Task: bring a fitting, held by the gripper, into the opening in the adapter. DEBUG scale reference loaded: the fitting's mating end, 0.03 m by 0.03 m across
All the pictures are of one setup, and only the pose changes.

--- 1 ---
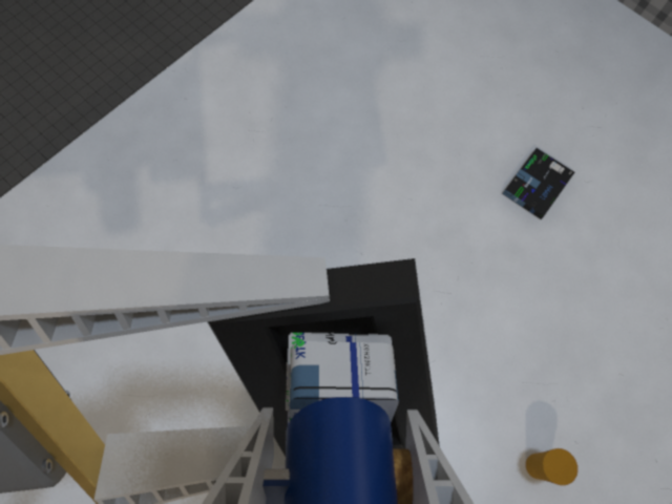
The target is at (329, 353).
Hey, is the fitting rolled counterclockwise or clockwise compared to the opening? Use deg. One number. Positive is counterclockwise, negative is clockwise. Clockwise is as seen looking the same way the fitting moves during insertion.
-16
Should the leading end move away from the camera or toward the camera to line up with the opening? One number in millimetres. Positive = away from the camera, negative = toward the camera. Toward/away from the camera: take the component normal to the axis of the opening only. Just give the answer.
0.3
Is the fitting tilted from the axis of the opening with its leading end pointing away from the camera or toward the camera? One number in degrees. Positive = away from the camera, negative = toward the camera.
-4
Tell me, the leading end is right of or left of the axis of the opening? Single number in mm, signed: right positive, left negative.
2.1
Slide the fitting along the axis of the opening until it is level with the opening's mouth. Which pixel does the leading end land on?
(335, 352)

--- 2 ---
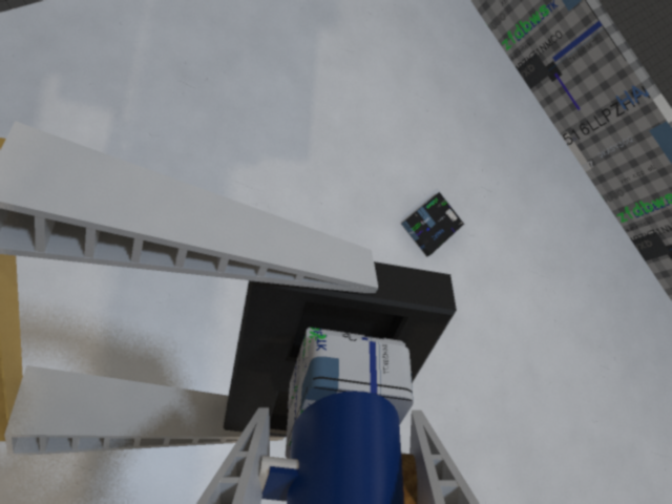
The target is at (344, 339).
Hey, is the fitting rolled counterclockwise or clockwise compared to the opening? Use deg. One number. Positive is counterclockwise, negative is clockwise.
0
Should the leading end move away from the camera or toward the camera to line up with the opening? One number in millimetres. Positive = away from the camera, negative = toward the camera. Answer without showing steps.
-0.4
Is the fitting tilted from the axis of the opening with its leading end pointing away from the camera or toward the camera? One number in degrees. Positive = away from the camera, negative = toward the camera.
0
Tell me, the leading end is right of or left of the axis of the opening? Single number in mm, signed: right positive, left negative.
0.4
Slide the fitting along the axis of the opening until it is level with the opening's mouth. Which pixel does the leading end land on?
(345, 340)

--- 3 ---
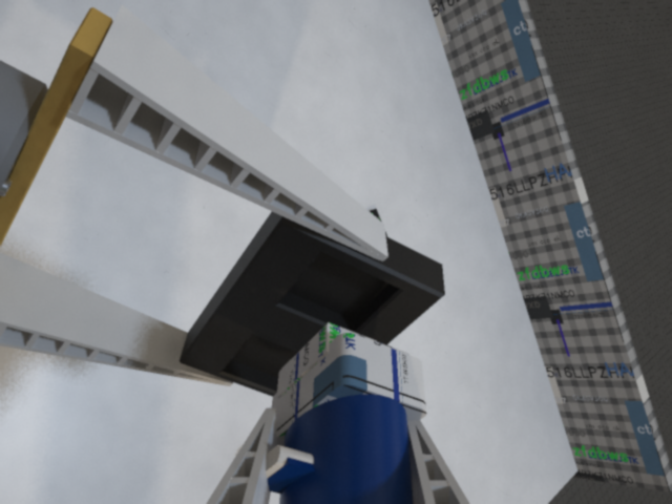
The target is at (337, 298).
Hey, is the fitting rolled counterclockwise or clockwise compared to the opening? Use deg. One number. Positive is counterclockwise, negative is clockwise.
-1
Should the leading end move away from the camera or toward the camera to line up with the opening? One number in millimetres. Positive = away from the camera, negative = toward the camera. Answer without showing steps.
2.1
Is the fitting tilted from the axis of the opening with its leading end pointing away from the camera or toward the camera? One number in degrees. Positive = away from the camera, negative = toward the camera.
-2
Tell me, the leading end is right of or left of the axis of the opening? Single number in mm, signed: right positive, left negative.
3.5
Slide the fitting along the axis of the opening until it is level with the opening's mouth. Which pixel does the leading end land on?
(348, 294)

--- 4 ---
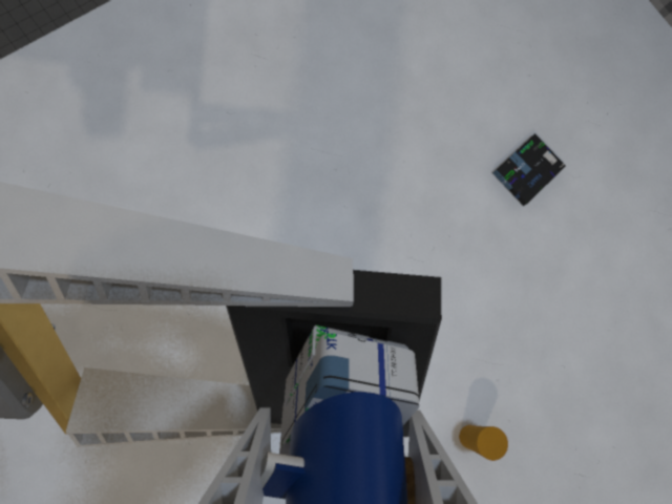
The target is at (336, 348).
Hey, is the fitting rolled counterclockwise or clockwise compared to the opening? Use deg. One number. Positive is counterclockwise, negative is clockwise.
-19
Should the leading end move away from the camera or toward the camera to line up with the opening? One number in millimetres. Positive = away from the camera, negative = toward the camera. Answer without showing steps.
-0.2
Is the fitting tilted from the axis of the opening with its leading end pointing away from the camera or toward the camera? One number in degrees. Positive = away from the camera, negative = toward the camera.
7
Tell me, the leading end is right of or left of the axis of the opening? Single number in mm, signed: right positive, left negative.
3.1
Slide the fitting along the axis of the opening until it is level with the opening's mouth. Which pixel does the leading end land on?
(346, 350)

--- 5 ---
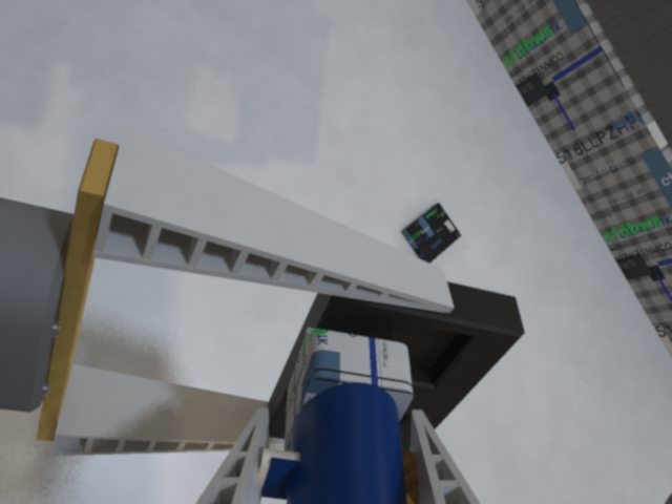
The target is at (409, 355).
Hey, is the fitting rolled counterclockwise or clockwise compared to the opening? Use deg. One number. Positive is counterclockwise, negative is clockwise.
3
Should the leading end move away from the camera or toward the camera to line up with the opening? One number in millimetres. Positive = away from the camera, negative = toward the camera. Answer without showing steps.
5.8
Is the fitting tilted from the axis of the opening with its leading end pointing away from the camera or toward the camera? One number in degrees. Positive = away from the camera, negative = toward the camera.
6
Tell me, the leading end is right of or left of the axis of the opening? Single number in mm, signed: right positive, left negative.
-21.7
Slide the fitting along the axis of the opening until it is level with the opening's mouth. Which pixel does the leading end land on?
(343, 347)

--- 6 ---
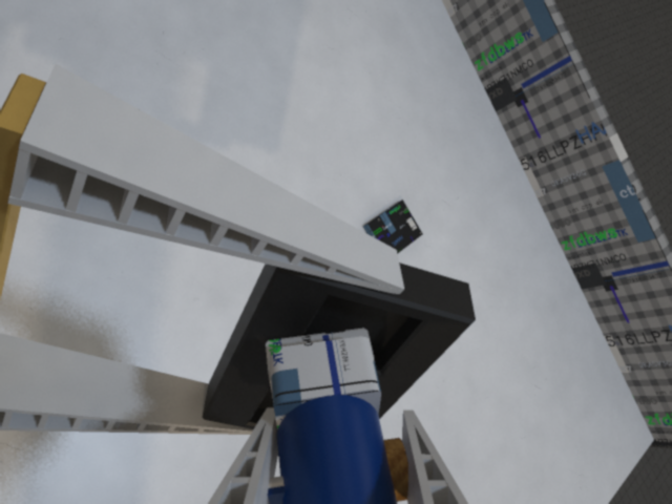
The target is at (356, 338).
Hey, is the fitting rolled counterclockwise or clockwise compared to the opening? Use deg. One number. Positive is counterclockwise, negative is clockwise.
22
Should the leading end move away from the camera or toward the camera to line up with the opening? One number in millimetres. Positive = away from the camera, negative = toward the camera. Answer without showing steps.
-3.1
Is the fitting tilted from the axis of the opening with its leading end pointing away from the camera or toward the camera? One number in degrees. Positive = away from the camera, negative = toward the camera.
-4
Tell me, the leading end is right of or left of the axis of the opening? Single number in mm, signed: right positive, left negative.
-12.1
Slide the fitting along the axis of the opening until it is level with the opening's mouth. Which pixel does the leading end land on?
(318, 343)

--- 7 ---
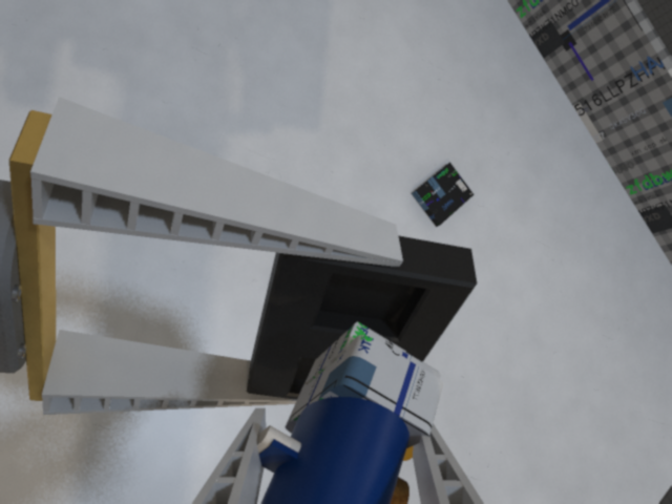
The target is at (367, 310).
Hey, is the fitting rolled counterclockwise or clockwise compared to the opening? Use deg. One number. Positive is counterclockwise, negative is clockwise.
-12
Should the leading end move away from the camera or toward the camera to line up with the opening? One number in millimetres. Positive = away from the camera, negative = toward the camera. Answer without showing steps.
1.0
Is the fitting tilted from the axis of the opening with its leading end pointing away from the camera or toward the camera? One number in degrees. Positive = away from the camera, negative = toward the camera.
3
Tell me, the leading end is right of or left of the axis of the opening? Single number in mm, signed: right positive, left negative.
2.6
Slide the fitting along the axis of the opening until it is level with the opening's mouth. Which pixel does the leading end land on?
(375, 308)

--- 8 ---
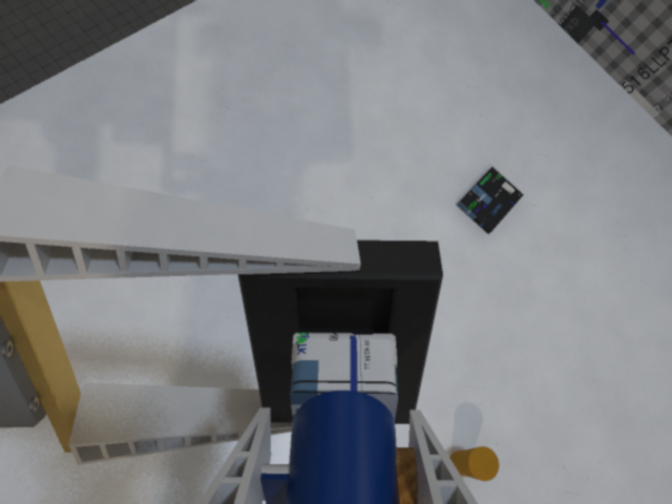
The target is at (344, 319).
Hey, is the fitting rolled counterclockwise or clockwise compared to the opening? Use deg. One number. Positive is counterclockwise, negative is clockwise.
0
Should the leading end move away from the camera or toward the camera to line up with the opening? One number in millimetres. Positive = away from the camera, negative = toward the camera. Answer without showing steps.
0.0
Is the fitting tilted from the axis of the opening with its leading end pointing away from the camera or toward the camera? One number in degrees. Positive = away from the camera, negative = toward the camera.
0
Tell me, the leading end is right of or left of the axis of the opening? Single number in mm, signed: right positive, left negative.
0.0
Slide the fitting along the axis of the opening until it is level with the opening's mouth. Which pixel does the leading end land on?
(344, 319)
